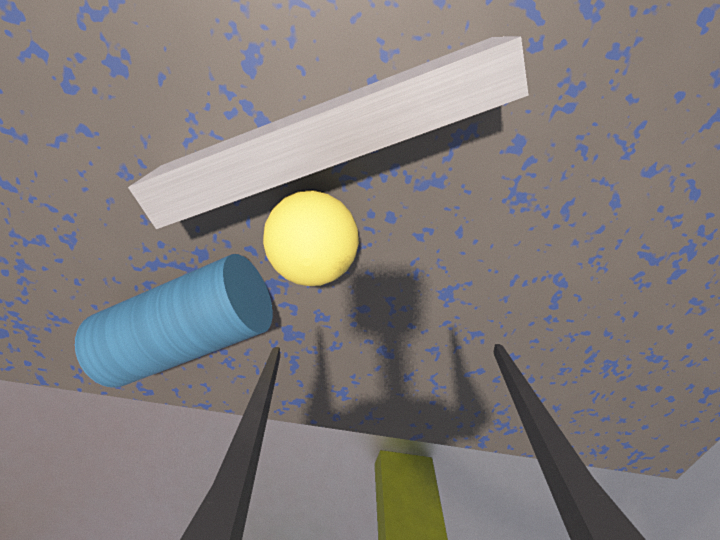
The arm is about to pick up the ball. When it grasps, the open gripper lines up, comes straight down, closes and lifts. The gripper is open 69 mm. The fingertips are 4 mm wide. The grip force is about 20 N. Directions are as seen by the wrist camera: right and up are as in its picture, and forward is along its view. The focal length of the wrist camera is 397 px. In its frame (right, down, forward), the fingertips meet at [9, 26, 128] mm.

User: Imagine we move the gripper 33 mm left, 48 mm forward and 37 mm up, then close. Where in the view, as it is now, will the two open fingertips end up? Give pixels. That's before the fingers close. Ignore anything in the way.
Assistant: [228, 244] and [383, 242]

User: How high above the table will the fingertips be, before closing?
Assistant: 26 mm

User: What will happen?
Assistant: It's held firmly, and lifts cleanly.

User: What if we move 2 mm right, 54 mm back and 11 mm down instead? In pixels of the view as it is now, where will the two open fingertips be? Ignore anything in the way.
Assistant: [229, 472] and [601, 465]

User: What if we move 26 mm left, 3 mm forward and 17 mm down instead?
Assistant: [204, 399] and [413, 396]

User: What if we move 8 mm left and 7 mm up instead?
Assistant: [255, 327] and [469, 324]

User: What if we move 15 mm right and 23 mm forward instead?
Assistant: [330, 338] and [511, 336]

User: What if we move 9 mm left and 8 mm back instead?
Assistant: [244, 356] and [474, 353]

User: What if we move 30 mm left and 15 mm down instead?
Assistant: [187, 398] and [401, 394]

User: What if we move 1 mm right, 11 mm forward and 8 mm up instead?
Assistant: [289, 320] and [486, 318]

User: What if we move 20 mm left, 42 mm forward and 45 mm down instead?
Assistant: [254, 435] and [415, 432]
